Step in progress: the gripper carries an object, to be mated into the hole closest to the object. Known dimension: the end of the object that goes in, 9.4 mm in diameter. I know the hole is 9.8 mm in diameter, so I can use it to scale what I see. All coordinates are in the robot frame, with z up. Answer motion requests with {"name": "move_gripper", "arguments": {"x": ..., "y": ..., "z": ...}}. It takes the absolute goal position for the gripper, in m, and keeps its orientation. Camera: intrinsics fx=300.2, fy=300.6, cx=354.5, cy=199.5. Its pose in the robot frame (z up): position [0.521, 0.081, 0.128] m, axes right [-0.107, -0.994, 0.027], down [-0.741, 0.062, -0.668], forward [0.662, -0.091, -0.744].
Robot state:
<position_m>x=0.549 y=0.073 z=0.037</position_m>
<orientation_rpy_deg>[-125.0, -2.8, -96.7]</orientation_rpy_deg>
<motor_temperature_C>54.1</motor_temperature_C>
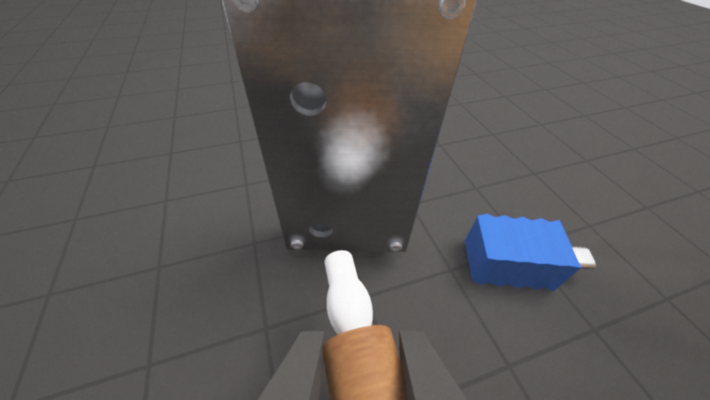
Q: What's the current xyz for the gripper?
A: x=0.549 y=0.073 z=0.037
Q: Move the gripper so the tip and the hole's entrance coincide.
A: {"name": "move_gripper", "arguments": {"x": 0.570, "y": 0.079, "z": 0.025}}
